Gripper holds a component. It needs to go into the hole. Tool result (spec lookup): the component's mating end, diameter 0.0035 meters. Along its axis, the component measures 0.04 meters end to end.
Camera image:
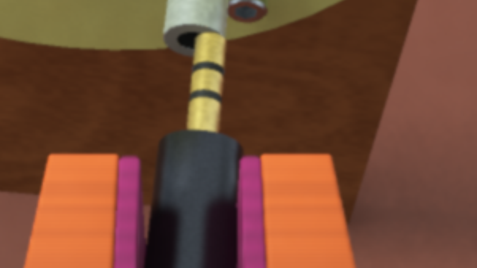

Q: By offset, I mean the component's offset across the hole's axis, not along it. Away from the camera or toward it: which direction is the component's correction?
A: Away from the camera.
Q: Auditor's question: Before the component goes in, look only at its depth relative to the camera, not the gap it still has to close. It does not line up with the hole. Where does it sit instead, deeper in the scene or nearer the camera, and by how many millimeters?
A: Nearer the camera, 1 mm
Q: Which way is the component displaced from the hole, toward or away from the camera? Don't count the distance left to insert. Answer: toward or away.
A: toward
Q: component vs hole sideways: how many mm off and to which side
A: 2 mm, right
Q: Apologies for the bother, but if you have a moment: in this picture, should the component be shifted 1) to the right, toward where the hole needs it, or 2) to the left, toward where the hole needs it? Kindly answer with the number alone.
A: 2
